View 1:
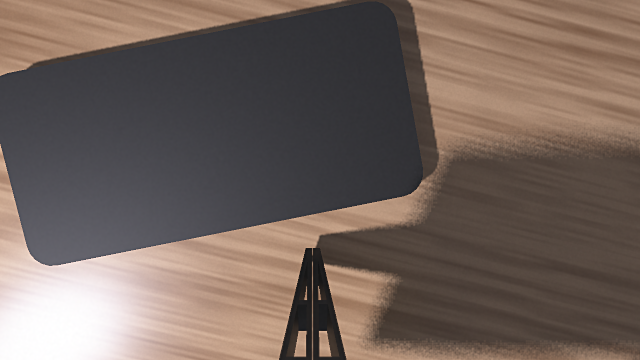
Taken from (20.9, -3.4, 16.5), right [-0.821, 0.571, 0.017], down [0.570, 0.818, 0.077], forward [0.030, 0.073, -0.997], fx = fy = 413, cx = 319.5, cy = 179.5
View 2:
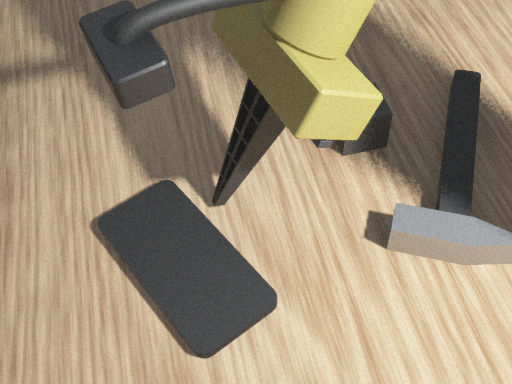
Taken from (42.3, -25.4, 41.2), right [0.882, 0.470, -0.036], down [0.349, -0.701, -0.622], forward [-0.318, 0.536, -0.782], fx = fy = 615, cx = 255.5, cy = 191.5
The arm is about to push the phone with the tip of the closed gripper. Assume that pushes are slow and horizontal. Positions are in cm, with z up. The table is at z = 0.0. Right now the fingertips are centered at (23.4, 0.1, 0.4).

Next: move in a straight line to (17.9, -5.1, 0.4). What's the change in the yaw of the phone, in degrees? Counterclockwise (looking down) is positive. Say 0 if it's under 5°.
32
